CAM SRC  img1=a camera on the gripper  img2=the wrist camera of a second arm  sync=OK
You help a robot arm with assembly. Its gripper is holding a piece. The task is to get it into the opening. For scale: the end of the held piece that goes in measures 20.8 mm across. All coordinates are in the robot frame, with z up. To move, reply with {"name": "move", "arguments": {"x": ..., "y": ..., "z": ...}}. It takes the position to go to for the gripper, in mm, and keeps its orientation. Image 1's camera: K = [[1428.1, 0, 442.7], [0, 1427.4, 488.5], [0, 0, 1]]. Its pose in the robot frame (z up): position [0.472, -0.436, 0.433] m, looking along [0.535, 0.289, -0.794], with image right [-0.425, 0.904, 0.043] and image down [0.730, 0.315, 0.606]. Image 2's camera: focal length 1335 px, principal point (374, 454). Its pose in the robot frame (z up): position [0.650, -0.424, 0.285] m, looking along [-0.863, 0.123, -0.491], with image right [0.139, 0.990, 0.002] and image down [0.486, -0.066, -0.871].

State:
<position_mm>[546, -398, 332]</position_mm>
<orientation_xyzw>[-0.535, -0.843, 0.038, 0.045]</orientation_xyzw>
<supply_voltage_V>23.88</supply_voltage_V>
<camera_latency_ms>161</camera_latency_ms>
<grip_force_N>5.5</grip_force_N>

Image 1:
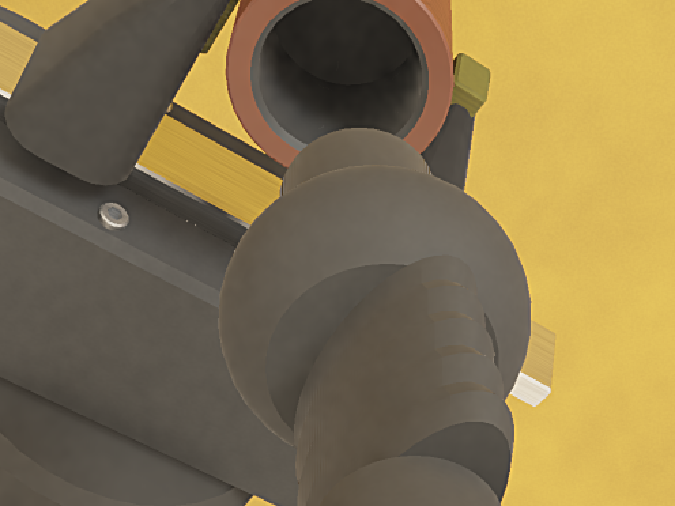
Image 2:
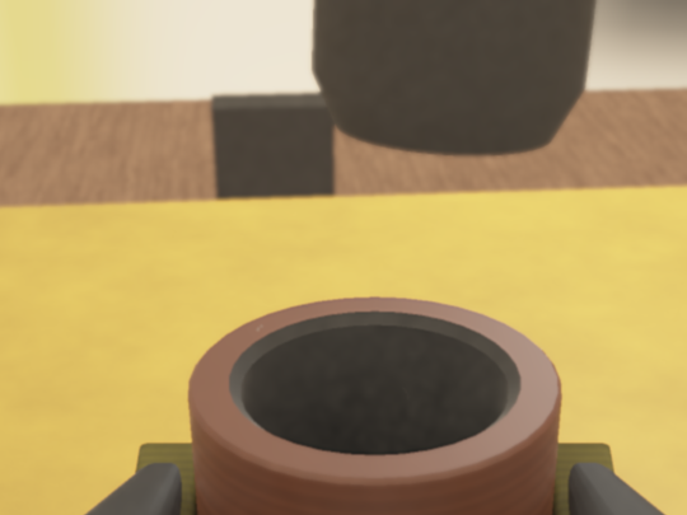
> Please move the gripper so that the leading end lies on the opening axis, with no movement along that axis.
{"name": "move", "arguments": {"x": 543, "y": -403, "z": 332}}

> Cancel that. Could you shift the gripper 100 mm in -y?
{"name": "move", "arguments": {"x": 546, "y": -498, "z": 332}}
